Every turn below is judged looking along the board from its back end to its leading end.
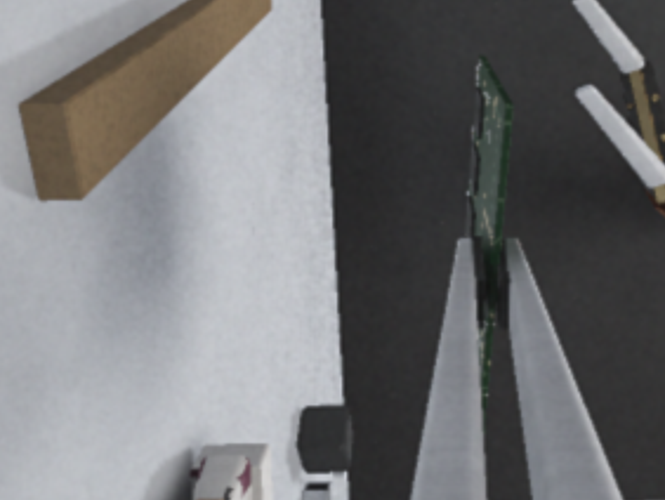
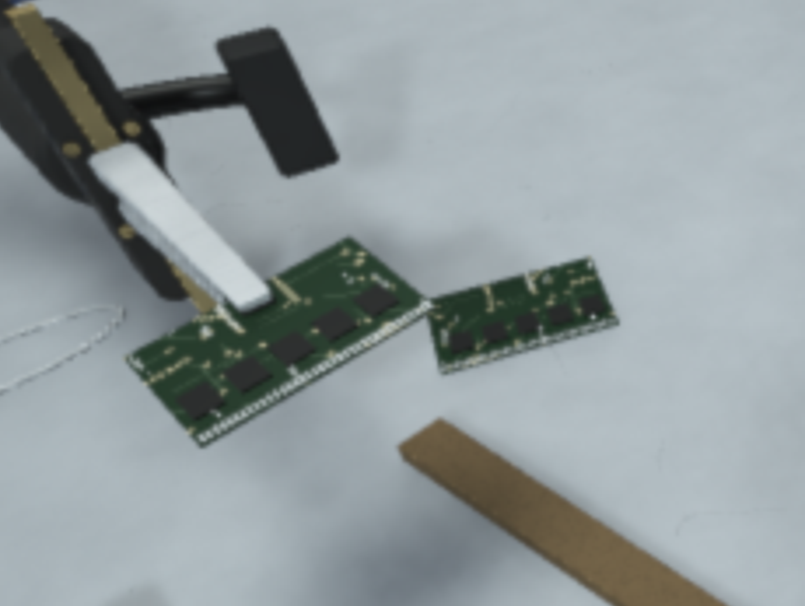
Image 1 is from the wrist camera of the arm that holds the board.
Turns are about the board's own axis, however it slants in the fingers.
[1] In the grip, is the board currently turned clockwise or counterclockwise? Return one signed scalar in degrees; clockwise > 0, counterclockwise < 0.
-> +4
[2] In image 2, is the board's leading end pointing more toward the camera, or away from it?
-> Toward
